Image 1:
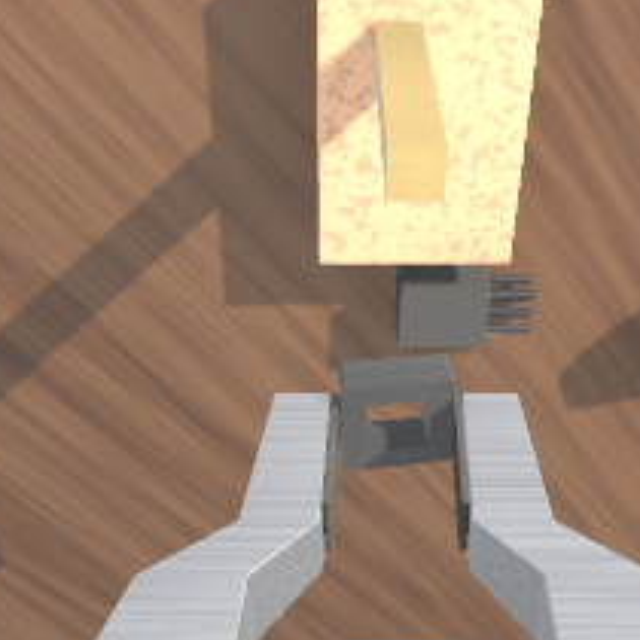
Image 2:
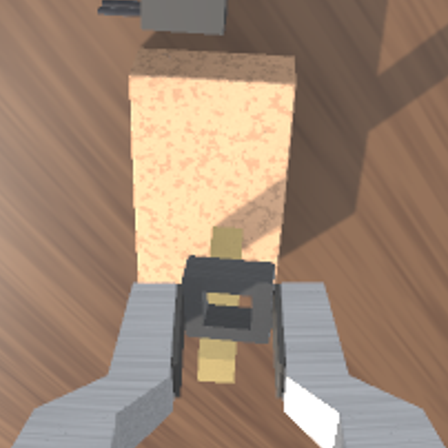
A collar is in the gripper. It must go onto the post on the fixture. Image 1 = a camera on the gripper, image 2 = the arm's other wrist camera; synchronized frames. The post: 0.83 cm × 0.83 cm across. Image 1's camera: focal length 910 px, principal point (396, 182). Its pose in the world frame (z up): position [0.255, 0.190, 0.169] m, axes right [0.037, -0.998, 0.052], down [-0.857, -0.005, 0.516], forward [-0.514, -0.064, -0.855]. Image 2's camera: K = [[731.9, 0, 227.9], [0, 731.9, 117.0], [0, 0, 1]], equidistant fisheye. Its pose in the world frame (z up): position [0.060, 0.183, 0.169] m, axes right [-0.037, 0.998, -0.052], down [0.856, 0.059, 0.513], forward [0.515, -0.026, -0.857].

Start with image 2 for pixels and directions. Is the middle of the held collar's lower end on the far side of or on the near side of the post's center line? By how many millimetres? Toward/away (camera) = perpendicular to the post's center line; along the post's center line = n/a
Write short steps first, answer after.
Image 2: leading end at (231, 289), post at (216, 370)
Image 1: leading end at (392, 397), post at (416, 175)
Let g be the gap along the axis, d the offset away from image 2's camera, and s the offset to the right in image 2
s ≈ 1.7 mm
In image 2 it looks -15.7 mm out along the axis: 0.78 g + 0.63 d = -15.7
In image 1 it looks 32.2 mm out along the axis: 0.51 g - 0.84 d - 0.16 s = 32.2
Solving: g = 7.4 mm, d = -34.1 mm
Answer: 34.1 mm to the near side
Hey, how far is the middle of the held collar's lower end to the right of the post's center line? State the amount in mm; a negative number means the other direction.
1.7
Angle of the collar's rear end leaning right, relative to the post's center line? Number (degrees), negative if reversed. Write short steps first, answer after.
Leading end at (231, 289)
10 mm back along its center line: (223, 327)
If it were straight, that would be at (228, 327)
The difference has a component of 4.4 px left
At about 5.6 px/mm, that's 4.4 / 5.6 = 0.8 mm
Its rear end leans asin(0.8 / 10) = 5° that way, so its leading end points right
Answer: -5
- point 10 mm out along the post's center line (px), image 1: (422, 215)
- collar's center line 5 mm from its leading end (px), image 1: (397, 422)
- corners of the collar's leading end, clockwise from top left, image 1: (336, 361), (447, 351), (444, 430), (340, 441)
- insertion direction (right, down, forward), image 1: [-0.05, -0.52, 0.86]
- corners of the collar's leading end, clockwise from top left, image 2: (187, 253), (275, 261), (272, 322), (190, 314)
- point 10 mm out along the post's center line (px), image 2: (213, 405)
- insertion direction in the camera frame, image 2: [0.05, -0.51, 0.86]
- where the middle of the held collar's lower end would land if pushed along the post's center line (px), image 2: (232, 263)
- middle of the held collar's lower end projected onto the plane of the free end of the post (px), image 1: (390, 363)
